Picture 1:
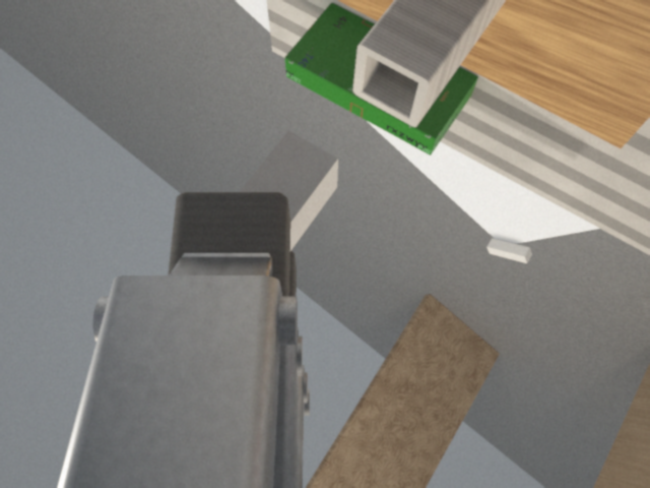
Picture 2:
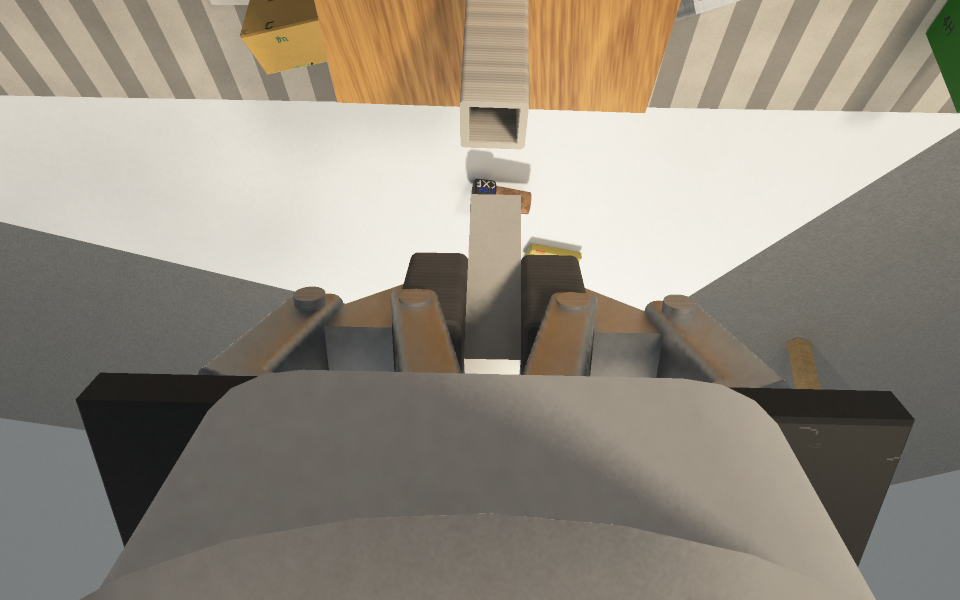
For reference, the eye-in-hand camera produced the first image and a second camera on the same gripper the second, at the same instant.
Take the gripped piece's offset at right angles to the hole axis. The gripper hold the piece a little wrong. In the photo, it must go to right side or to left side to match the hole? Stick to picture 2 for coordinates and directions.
Left side

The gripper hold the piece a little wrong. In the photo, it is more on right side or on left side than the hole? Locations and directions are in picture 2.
Right side

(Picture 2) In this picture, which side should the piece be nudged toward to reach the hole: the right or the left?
It should be nudged toward the left.

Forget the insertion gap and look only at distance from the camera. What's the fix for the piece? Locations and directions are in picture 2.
Move it toward the camera.

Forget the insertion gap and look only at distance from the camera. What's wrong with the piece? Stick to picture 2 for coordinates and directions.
Too far from the camera.

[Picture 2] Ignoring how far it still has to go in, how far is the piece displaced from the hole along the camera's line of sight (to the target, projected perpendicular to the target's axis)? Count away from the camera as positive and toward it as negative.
+2.9 mm
